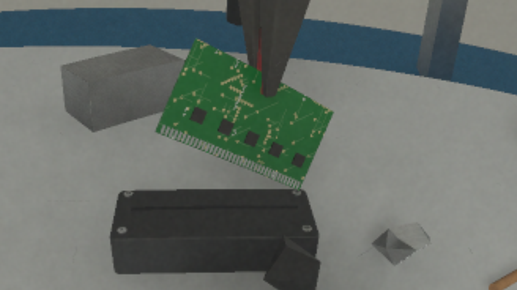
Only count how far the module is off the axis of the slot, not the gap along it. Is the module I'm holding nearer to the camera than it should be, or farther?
It's nearer than it should be.
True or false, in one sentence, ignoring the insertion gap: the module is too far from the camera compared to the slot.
False, it is not too far from the camera.
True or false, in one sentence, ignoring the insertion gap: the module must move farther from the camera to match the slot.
True, it must move farther from the camera.
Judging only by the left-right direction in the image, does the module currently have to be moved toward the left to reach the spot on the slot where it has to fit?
Yes
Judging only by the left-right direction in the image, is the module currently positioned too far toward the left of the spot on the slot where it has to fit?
No
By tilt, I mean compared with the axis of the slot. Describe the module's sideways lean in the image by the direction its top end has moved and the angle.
Right, 21°
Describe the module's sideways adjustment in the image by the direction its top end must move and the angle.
Left, 21°
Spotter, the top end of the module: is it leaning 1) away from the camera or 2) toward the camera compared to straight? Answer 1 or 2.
1
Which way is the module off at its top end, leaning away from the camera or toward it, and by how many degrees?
Away from the camera, 27°
